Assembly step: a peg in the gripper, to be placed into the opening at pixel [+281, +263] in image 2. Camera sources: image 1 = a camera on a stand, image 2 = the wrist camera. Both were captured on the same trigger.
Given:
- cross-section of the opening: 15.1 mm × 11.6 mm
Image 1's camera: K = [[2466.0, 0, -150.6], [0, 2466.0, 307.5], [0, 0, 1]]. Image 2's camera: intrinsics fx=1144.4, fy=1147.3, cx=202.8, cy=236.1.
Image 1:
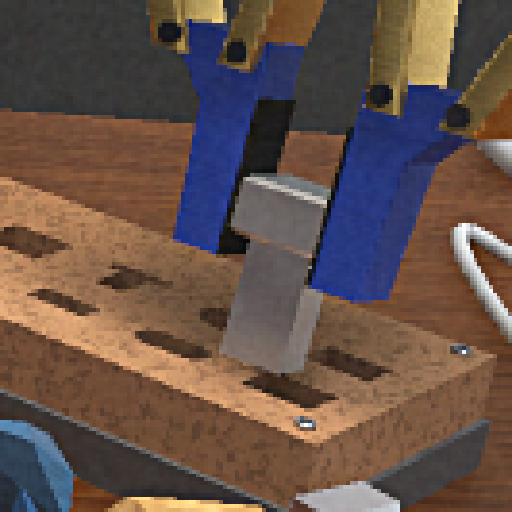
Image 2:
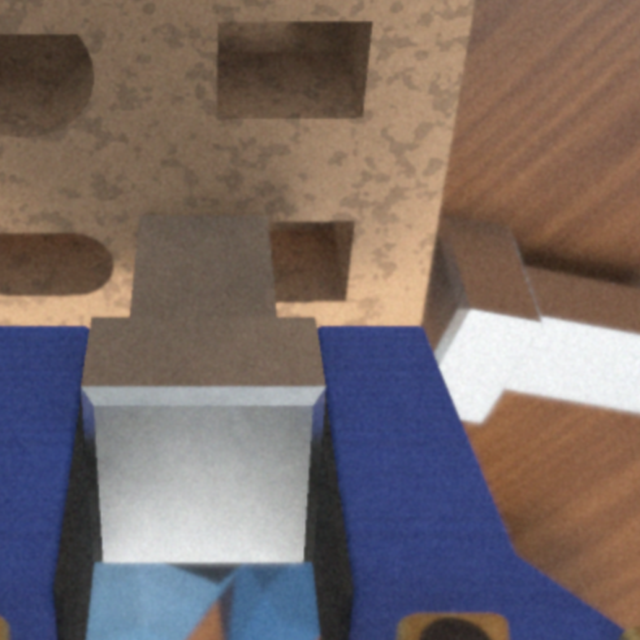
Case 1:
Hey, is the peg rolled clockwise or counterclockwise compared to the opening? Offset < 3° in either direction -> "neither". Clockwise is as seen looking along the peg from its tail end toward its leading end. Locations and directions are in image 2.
neither
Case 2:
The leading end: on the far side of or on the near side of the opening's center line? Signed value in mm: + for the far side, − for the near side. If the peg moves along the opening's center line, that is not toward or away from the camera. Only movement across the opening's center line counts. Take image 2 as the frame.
-3.5
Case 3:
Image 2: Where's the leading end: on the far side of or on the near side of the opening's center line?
near side
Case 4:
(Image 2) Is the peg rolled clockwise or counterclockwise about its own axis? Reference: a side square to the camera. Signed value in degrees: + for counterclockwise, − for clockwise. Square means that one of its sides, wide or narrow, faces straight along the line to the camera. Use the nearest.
0
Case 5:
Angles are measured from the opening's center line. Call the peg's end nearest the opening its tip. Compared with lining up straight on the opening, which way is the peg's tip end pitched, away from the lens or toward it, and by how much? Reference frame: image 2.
Away from the lens, 9°
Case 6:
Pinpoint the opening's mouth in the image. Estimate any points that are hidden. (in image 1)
[289, 390]
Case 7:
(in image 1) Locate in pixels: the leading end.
[260, 363]
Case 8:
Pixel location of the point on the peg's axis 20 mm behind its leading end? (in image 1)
[287, 264]
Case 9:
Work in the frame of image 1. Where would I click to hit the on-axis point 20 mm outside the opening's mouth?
[311, 292]
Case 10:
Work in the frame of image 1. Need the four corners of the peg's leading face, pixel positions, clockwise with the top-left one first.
[218, 354], [242, 351], [301, 373], [278, 376]
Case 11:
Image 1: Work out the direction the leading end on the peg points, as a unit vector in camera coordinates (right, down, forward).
[-0.22, 0.95, 0.22]
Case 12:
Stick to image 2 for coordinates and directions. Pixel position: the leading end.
[203, 254]
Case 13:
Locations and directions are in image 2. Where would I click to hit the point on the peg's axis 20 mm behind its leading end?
[203, 369]
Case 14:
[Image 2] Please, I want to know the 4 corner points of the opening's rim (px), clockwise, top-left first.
[212, 221], [355, 220], [346, 302], [211, 303]
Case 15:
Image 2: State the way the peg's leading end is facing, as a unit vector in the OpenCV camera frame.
[0.00, -0.51, 0.86]
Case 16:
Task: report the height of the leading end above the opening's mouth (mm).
1.8
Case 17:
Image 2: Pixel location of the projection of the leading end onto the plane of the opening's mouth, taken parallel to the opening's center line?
[203, 243]
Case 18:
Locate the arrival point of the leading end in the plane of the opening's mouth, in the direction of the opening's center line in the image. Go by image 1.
[258, 372]
